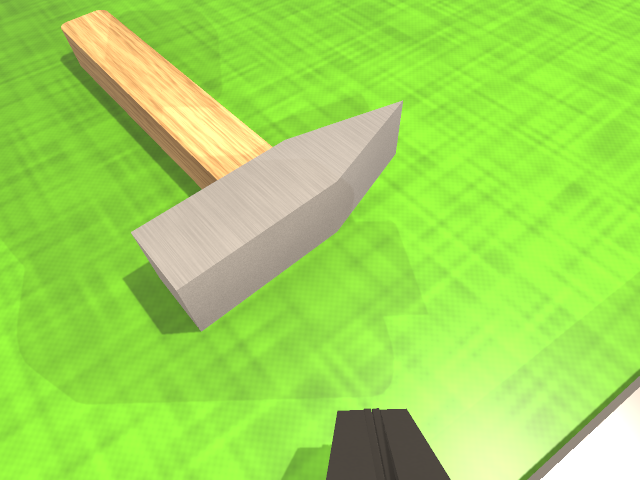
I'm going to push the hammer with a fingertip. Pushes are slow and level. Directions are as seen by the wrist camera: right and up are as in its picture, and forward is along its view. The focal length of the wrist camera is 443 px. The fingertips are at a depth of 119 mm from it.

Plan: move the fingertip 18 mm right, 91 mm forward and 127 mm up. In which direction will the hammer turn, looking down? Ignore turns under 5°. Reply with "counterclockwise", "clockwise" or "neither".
counterclockwise

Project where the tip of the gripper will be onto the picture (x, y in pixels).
(388, 83)

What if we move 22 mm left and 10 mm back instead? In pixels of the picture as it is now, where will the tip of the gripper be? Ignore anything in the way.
(288, 454)
